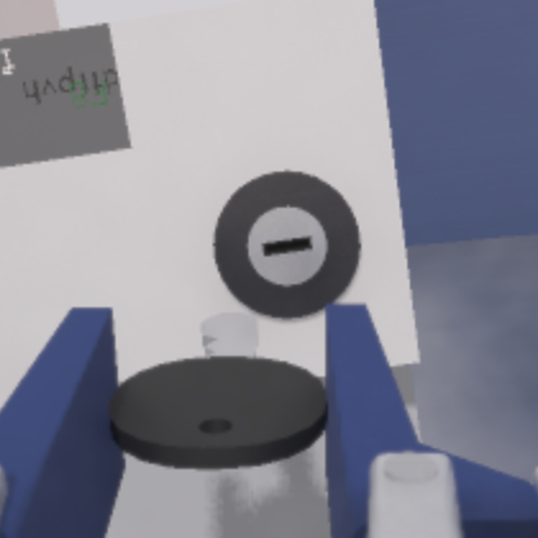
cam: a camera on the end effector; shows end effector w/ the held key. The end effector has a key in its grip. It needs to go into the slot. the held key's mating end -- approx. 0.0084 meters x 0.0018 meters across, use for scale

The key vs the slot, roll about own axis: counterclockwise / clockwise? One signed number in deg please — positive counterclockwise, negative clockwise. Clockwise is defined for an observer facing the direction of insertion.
-8

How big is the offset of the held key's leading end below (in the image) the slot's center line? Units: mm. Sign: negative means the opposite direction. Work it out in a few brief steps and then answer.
Tip at (230, 317), slot at (287, 246)
Gap along the axis ≈ 30.9 mm
Pushed straight in, it lands at (239, 285)
Its miss has a component of 38.6 px down in the image
Scale that way ≈ 5.41 px/mm
Offset = 38.6 / 5.41 = 7.1 mm
So: 7.1

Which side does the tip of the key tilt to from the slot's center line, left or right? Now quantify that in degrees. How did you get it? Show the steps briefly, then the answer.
Tip at (230, 317)
30 mm back along its center line: (220, 399)
If it were straight, that would be at (218, 363)
The difference has a component of 1.0 px right
At about 7.86 px/mm, that's 1.0 / 7.86 = 0.1 mm
Its back end leans asin(0.1 / 30) = 0° that way
So: 0 deg

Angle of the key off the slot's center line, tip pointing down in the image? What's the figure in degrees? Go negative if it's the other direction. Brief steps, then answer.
Tip at (230, 317)
30 mm back along its center line: (220, 399)
If it were straight, that would be at (218, 363)
The difference has a component of 36.2 px down in the image
At about 7.59 px/mm, that's 36.2 / 7.59 = 4.8 mm
Its back end leans asin(4.8 / 30) = 9° that way, so its tip points up in the image
So: -9
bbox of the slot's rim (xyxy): [261, 236, 312, 256]
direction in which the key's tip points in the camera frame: [-0.03, -0.38, 0.93]
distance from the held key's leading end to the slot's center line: 11.4 mm
